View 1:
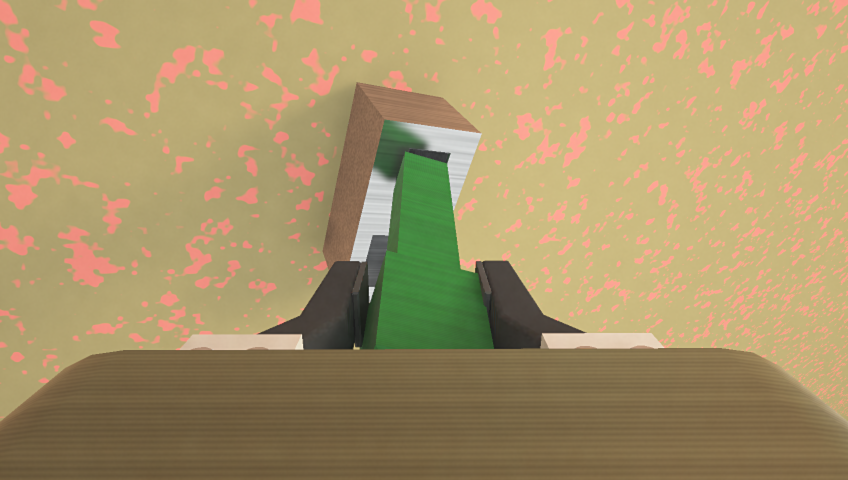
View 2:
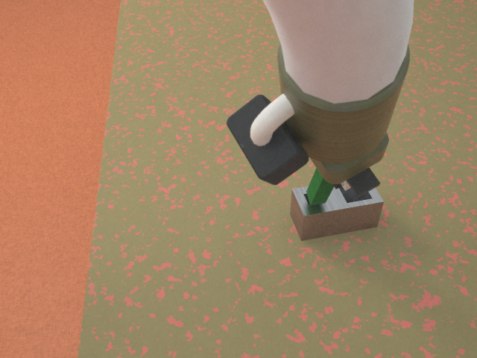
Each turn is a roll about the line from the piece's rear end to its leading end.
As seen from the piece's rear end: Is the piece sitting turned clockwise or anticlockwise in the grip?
clockwise

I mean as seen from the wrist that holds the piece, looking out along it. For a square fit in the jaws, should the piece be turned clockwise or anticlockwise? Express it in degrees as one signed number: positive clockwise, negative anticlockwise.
-17

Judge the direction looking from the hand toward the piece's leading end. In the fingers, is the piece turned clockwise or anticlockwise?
clockwise
